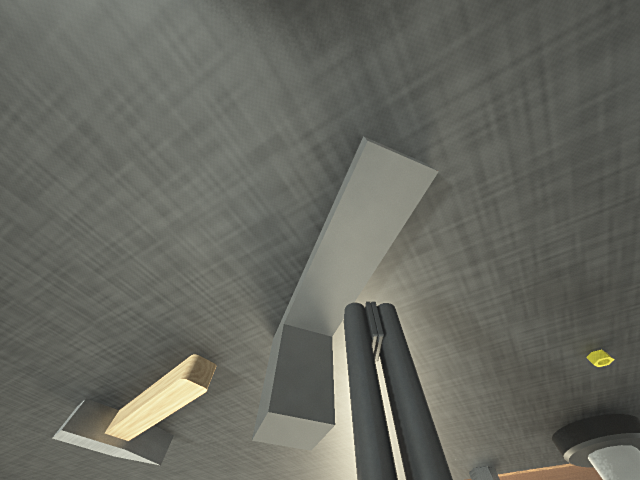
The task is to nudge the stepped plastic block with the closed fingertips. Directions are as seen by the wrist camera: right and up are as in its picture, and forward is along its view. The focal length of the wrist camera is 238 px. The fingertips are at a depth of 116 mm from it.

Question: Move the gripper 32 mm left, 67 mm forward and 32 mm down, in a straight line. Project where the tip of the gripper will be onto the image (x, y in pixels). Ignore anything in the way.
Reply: (309, 328)

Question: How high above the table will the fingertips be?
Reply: 7 mm

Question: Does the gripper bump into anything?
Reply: Yes

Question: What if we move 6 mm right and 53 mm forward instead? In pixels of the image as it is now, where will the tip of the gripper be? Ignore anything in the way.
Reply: (362, 291)

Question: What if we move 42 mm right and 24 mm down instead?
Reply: (454, 364)

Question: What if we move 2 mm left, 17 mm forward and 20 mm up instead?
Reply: (359, 269)

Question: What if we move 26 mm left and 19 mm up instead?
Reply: (314, 275)

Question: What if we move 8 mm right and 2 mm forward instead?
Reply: (383, 313)
